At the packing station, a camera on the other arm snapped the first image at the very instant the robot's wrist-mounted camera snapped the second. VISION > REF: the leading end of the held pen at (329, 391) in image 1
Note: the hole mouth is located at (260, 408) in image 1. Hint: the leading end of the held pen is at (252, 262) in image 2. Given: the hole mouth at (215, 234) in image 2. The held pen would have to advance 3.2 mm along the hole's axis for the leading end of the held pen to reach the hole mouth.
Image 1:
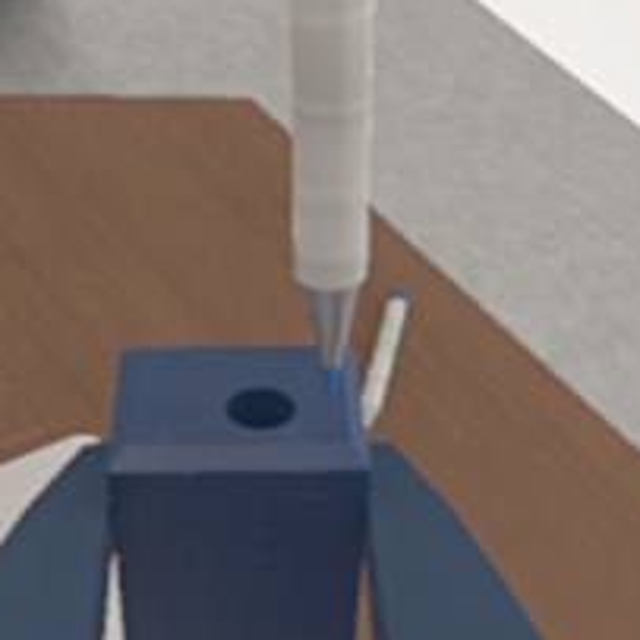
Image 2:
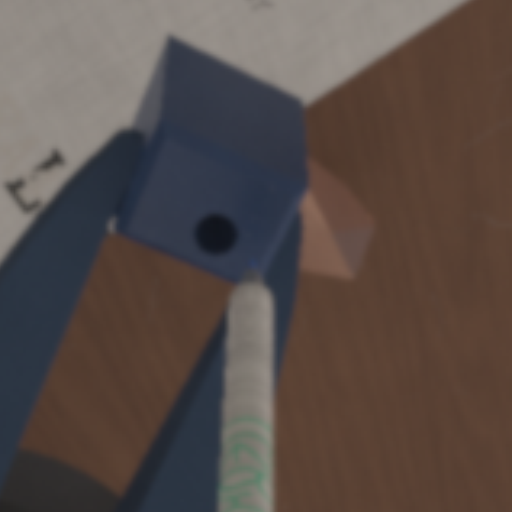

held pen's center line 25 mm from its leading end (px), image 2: (250, 322)
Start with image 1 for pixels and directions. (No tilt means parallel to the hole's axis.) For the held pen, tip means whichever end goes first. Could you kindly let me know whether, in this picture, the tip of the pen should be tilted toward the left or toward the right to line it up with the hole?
The tip should be tilted toward the left.
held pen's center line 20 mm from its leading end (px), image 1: (330, 249)
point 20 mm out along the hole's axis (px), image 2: (214, 286)
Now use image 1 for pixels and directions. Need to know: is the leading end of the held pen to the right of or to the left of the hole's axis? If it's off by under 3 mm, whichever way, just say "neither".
right
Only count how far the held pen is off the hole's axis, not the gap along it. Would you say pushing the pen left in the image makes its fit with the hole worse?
No
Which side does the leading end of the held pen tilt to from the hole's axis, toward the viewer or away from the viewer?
toward
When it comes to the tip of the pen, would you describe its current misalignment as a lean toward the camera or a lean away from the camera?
Toward
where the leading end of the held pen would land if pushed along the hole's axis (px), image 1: (328, 411)
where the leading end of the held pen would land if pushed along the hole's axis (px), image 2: (252, 254)
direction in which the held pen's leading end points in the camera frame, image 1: [0.05, 0.78, 0.62]
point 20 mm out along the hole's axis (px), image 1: (262, 273)
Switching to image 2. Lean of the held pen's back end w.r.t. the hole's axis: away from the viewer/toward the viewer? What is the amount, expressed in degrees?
3.0° toward
